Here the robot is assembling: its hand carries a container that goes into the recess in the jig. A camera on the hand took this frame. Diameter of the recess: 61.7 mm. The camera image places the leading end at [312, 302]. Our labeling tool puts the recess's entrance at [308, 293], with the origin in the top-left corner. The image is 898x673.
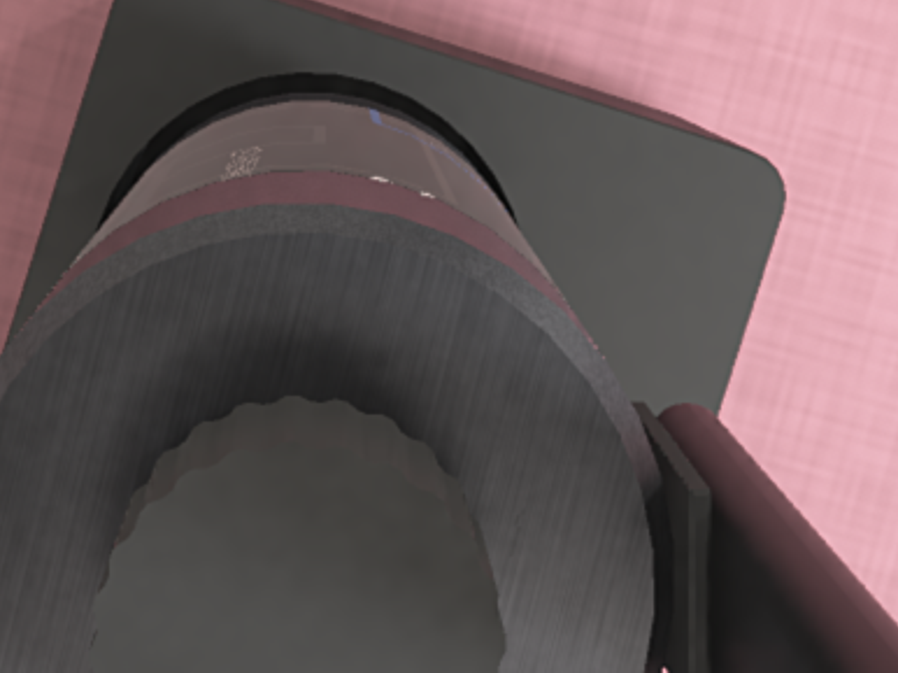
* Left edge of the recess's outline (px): [87, 292]
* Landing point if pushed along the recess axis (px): [312, 301]
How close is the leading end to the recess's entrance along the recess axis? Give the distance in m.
Can't tell exactly from nearly end-on: about 0.0000 to 0.0200 m. A side view would help.
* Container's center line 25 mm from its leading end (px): [310, 345]
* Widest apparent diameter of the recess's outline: 441 px
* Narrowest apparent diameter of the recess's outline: 437 px
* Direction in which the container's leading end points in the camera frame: [0.02, -0.01, 1.00]
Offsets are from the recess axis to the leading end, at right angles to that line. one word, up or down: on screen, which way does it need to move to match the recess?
up
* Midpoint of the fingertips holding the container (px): [302, 496]
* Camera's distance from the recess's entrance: 23.8 cm
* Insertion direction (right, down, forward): [0.01, -0.01, 1.00]
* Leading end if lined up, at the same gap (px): [308, 293]
